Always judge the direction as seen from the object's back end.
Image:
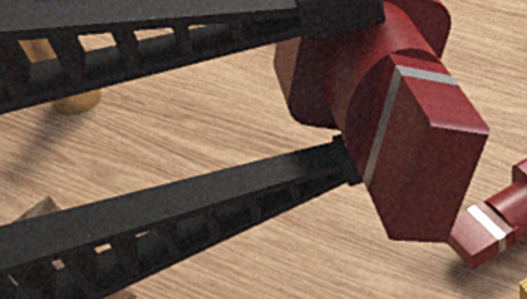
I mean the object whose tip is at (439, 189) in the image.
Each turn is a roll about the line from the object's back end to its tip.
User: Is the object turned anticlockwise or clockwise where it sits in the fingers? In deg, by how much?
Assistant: Anticlockwise, 26.3 degrees
